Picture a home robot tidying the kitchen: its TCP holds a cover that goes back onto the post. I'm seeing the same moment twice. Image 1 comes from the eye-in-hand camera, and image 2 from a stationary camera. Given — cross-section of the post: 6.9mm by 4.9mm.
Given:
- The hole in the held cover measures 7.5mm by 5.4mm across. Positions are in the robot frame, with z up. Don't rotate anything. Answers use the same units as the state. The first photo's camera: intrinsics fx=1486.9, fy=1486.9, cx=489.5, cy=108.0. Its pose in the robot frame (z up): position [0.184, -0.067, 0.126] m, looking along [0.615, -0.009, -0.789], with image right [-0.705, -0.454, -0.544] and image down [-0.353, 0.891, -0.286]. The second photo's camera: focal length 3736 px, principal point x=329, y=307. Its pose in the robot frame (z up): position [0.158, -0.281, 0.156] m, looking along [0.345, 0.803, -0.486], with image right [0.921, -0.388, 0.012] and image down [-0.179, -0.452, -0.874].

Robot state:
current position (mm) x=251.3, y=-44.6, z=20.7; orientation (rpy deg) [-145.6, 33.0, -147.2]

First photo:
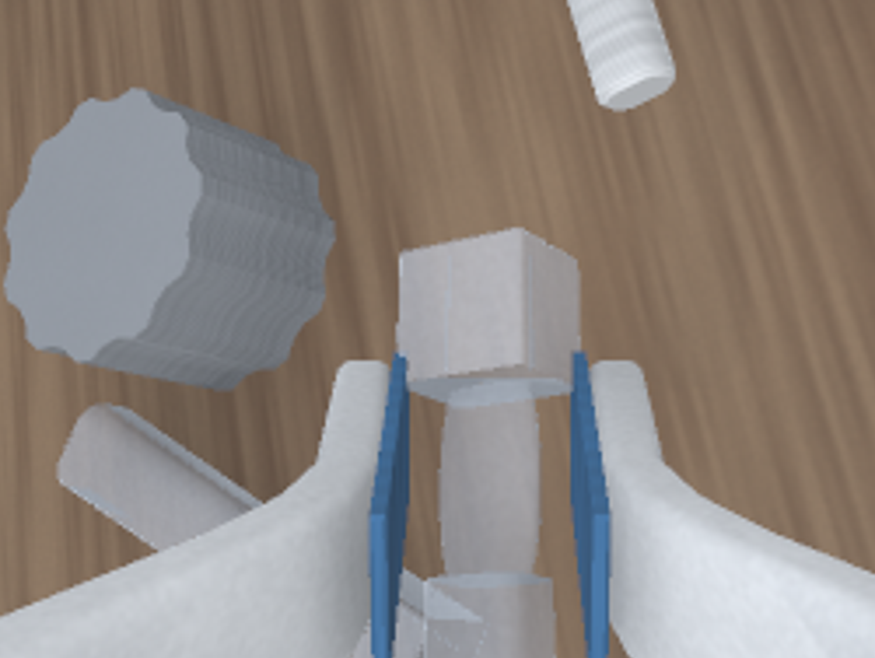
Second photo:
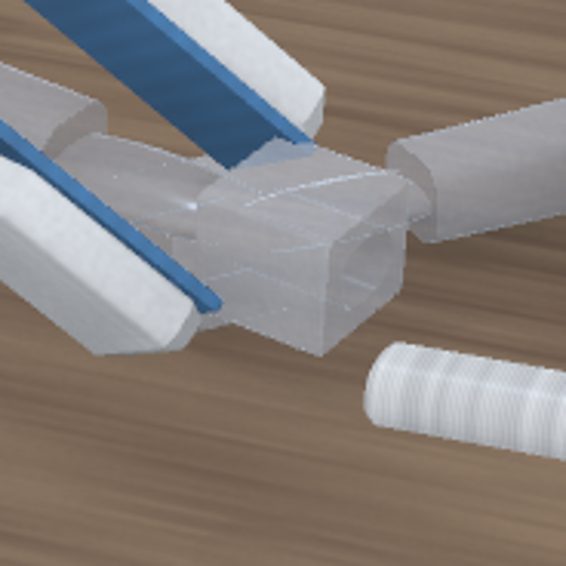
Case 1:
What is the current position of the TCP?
x=251.3, y=-44.6, z=20.7

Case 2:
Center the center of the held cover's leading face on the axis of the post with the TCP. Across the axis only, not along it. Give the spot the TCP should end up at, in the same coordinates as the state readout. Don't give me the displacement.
x=239.4, y=-58.0, z=22.0
